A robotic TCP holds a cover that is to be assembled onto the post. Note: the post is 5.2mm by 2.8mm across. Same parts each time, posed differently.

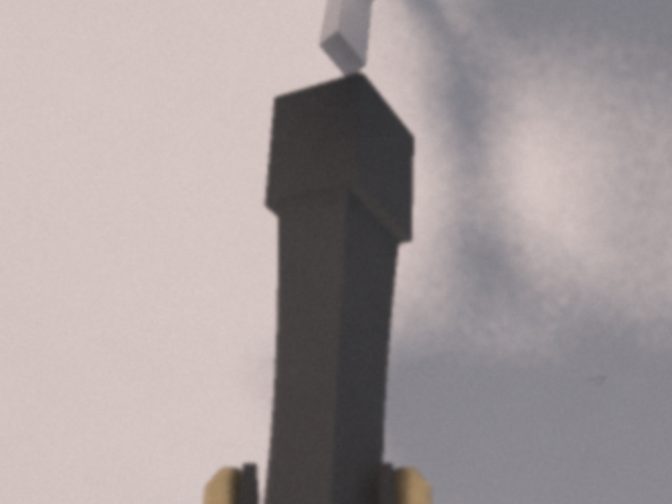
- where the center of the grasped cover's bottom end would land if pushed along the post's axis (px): [353, 57]

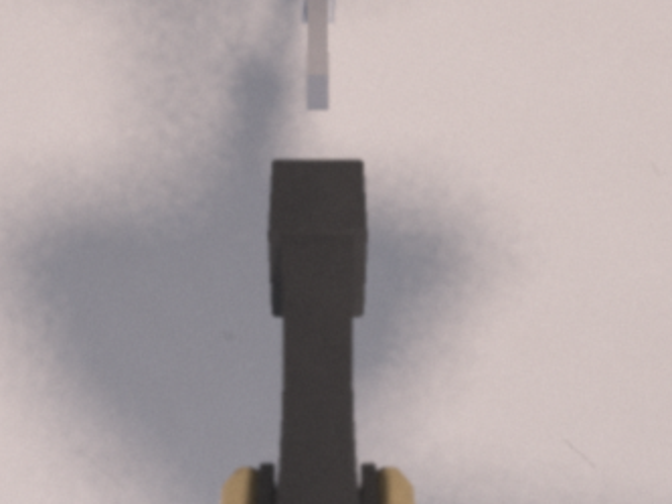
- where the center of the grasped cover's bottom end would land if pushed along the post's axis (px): [317, 92]

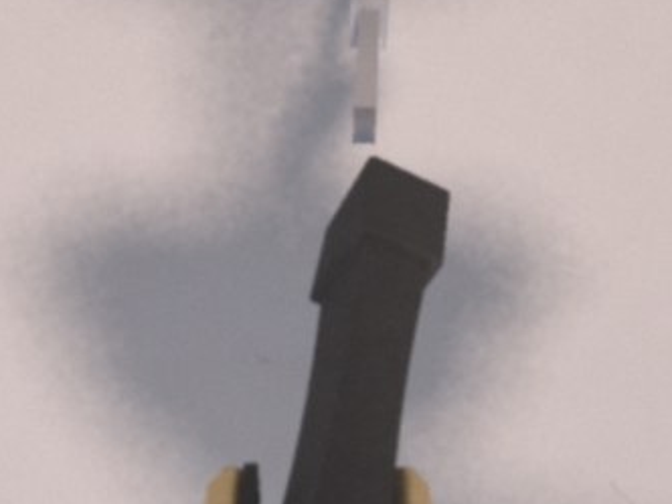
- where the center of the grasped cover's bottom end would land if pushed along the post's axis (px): [387, 144]

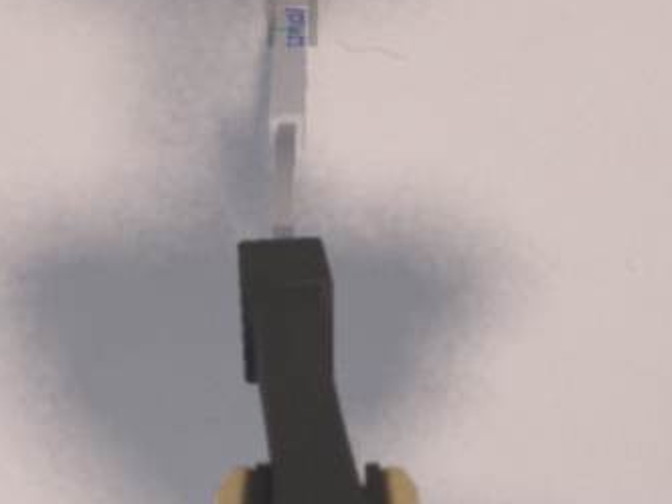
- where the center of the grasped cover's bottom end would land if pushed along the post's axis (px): [284, 217]

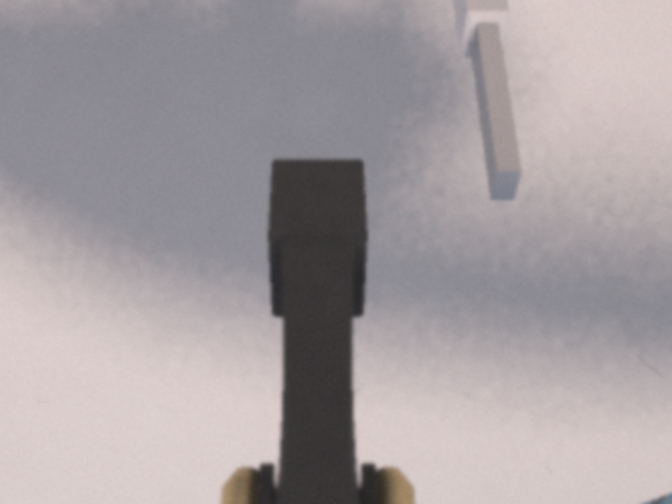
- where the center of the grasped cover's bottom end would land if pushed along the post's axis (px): [317, 180]

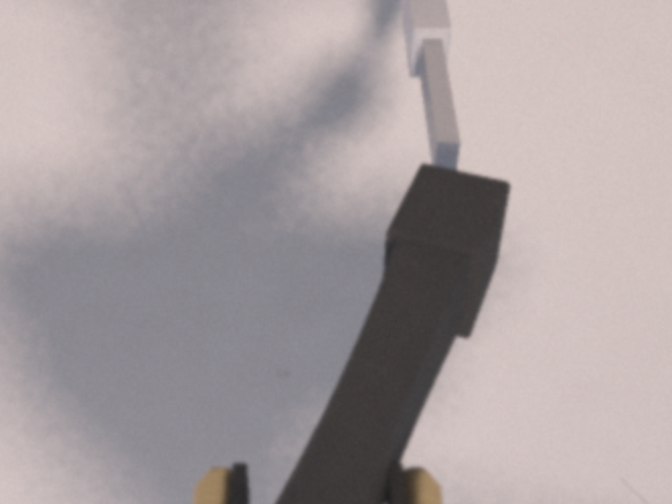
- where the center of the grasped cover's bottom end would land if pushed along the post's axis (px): [448, 145]
